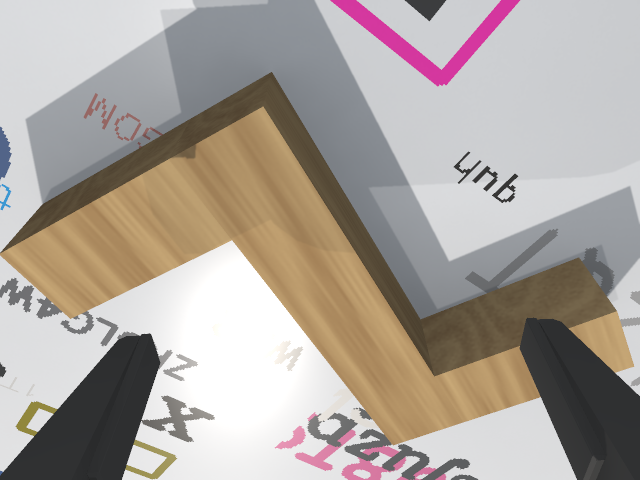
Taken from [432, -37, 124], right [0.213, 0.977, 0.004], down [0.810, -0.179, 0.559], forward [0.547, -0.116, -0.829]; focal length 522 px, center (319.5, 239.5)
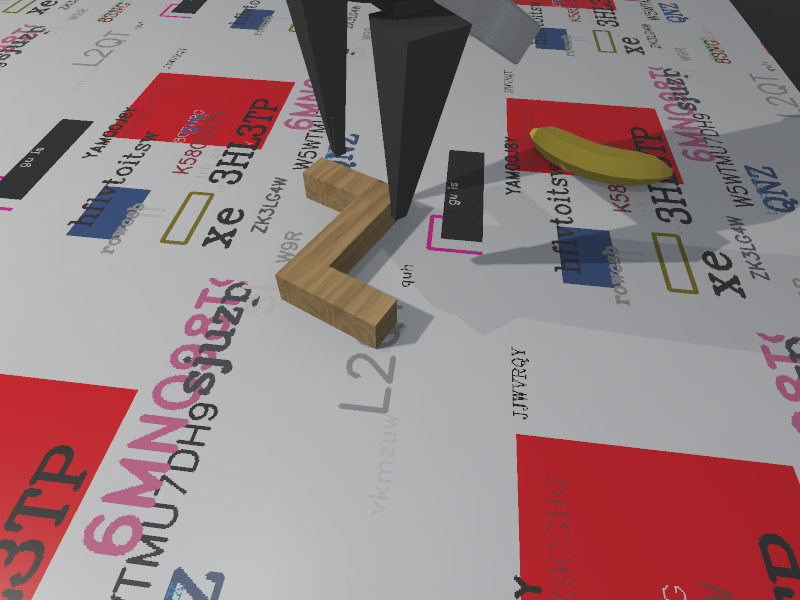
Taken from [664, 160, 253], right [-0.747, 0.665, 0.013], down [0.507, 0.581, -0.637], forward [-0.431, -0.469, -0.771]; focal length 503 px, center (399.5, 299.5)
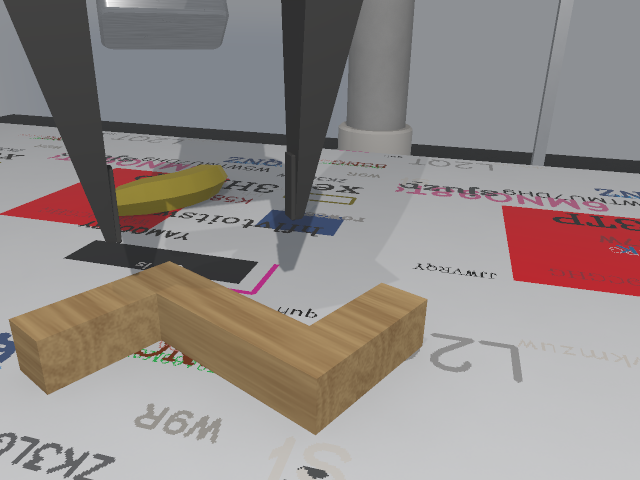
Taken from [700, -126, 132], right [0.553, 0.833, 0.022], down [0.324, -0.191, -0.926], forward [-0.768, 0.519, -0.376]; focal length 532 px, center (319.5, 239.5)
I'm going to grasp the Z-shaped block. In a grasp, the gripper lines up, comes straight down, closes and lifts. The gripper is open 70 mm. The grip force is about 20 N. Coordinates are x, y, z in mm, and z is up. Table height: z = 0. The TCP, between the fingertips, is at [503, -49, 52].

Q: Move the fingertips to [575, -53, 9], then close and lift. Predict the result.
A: A finger catches its edge, and pushes it aside.

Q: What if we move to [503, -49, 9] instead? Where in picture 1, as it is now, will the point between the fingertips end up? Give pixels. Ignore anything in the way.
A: [332, 220]

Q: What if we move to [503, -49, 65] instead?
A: [340, 392]
